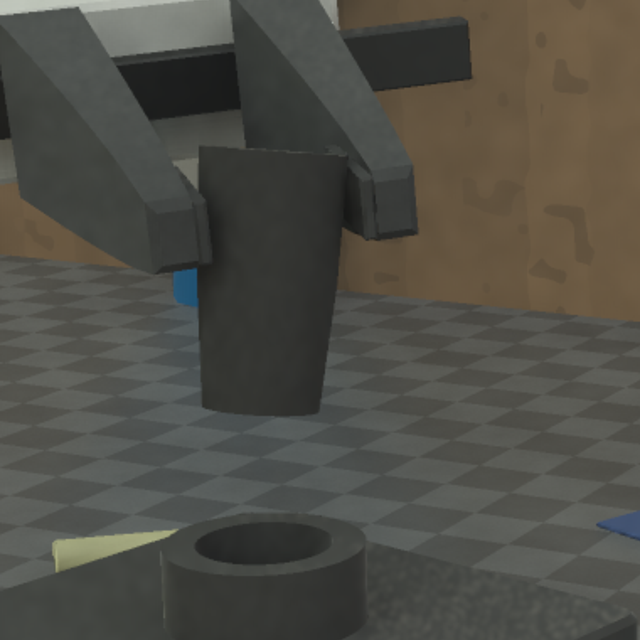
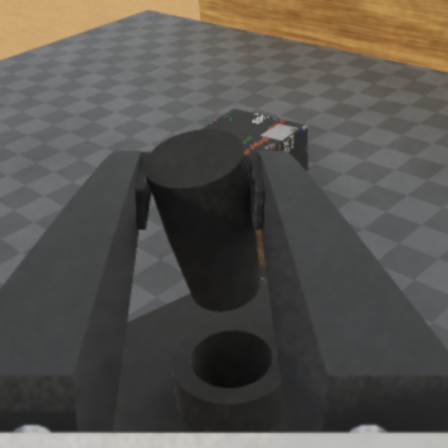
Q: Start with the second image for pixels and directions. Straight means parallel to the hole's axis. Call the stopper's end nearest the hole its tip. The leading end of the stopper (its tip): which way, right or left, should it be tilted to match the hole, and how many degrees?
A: Left, 6°
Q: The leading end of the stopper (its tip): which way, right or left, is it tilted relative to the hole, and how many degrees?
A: Right, 6°
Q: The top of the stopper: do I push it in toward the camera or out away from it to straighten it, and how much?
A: Out away from the camera, 6 degrees
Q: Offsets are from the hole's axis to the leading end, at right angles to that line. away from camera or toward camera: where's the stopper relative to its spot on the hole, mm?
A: away from camera, 1.9 mm
